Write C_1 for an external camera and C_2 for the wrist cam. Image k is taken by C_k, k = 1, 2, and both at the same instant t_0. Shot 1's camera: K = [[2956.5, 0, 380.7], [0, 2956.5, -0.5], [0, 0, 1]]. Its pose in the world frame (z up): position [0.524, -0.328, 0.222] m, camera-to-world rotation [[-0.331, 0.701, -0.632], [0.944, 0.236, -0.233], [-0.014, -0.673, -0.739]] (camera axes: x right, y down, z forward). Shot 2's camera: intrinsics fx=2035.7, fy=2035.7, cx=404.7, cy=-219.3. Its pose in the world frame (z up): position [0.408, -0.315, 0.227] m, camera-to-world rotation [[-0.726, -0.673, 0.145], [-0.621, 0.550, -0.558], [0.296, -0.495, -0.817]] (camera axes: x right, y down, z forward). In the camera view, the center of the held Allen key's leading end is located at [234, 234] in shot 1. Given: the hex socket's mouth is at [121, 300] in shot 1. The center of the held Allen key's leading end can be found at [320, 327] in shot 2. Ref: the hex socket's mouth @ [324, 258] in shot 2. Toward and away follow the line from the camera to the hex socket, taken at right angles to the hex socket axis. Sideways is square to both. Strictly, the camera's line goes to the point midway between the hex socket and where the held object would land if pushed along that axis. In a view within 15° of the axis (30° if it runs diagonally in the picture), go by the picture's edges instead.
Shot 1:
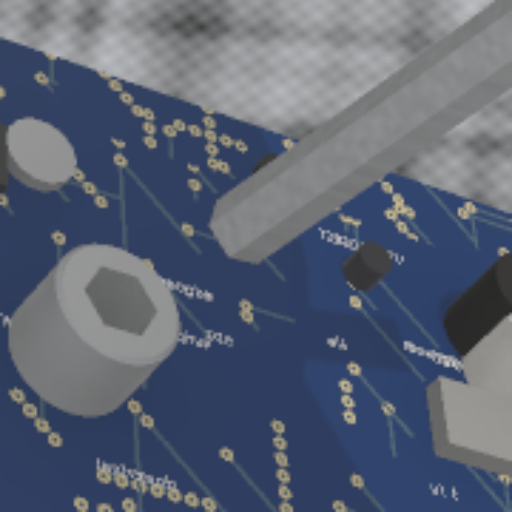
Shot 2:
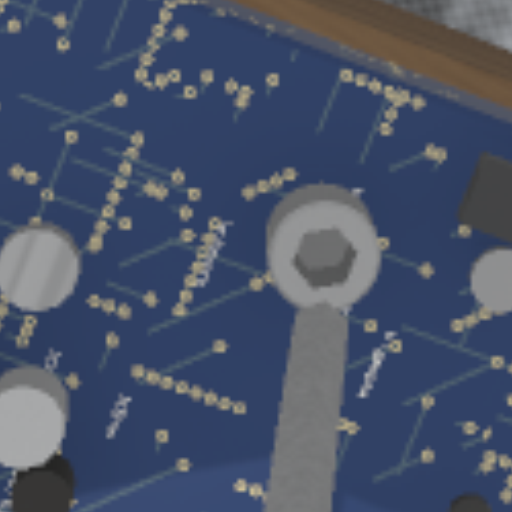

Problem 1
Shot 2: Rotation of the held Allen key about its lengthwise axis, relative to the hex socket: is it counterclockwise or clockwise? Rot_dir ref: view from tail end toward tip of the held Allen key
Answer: Counterclockwise

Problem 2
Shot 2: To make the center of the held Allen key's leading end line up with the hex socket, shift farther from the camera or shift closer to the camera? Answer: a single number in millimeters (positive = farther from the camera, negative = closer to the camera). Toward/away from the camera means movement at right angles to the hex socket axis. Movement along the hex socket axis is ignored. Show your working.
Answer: Shot 2: tip at [320, 327], hex socket at [324, 258]
Shot 1: tip at [234, 234], hex socket at [121, 300]
Let g be the gap along the axis, d the offset away from shot 2's camera, and s the offset to the right in shot 2
s ≈ -1.7 mm
In shot 2 it looks 5.7 mm out along the axis: 0.27 g + 0.96 d + 0.02 s = 5.7
In shot 1 it looks 8.8 mm out along the axis: 0.74 g + 0.63 d + 0.24 s = 8.8
Solving: g = 9.7 mm, d = 3.3 mm
So: -3.3

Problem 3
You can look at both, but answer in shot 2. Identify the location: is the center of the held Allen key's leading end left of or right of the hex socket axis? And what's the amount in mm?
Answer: Left, 1.7 mm

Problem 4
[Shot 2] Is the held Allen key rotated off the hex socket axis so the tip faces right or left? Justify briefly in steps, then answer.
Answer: Tip at [320, 327]
20 mm back along its center line: [306, 437]
If it were straight, that would be at [335, 406]
The difference has a component of 34.9 px left
At about 12.97 px/mm, that's 34.9 / 12.97 = 2.7 mm
Its tail end leans asin(2.7 / 20) = 8° that way, so its tip points right
So: Right

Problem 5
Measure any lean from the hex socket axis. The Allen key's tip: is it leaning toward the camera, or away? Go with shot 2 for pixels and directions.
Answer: toward

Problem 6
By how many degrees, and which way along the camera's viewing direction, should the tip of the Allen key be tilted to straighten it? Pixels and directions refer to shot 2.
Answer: 6° away from the camera
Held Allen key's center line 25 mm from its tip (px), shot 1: [480, 60]
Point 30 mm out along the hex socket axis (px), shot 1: [349, 54]
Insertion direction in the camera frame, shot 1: [-0.55, 0.60, 0.57]
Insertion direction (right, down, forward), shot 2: [-0.10, -0.04, 0.99]
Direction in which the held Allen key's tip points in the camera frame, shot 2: [0.01, -0.16, 0.99]
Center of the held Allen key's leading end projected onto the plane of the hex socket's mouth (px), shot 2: [314, 294]
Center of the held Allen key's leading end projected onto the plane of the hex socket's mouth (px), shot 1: [162, 309]

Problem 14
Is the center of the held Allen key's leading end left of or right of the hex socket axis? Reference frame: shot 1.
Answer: Right

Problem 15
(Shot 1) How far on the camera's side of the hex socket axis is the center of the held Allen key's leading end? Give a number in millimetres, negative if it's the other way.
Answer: -2.3

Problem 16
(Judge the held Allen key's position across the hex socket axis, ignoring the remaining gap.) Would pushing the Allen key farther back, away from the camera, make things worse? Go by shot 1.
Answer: Yes
